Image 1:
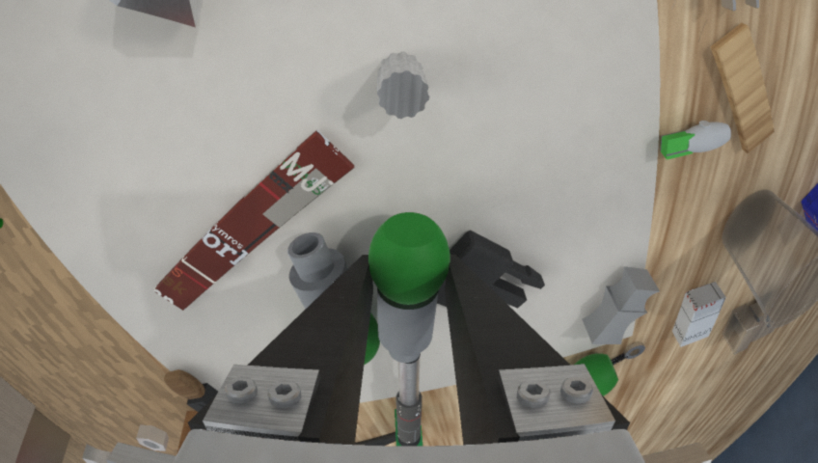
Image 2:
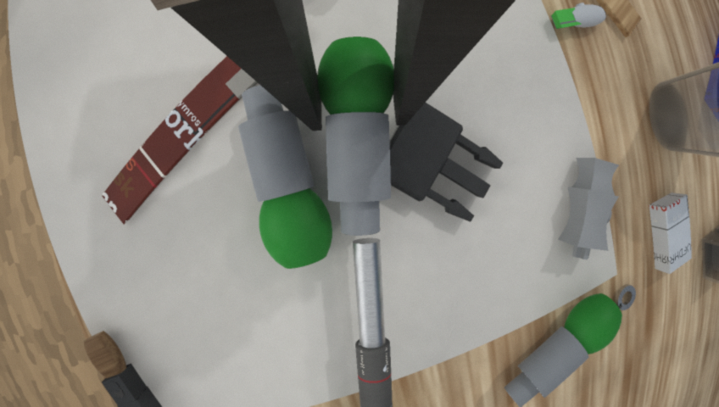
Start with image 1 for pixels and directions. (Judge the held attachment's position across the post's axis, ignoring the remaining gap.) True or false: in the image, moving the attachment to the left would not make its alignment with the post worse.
False
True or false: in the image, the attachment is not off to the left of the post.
False
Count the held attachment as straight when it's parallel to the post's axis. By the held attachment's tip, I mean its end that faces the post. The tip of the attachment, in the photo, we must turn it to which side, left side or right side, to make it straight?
right
